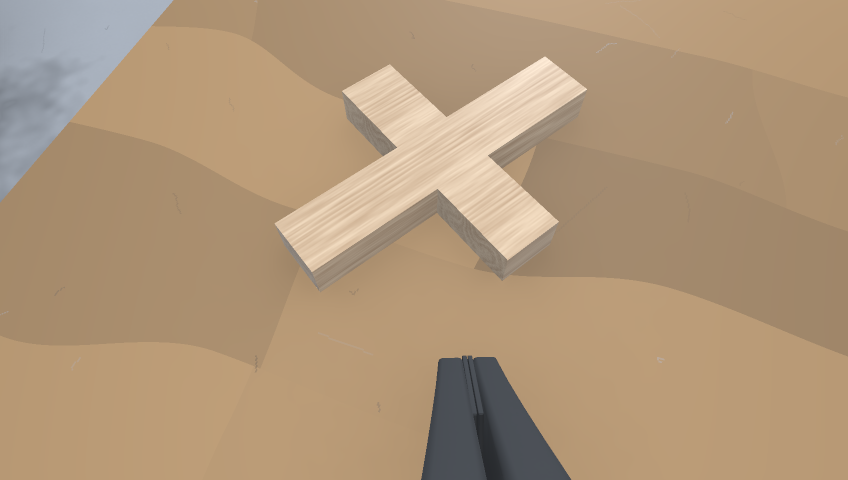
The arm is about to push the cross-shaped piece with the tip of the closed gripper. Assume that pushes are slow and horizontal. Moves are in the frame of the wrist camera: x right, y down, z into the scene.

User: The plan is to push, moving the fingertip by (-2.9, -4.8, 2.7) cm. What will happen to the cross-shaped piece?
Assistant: It slides, and turns clockwise by about 25° (seen from above).

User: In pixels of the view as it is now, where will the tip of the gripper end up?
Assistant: (356, 189)

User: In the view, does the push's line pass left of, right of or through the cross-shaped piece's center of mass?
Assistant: Left of it

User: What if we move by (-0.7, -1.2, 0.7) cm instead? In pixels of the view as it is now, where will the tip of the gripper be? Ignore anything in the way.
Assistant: (435, 328)

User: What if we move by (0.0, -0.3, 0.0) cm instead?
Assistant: (467, 373)
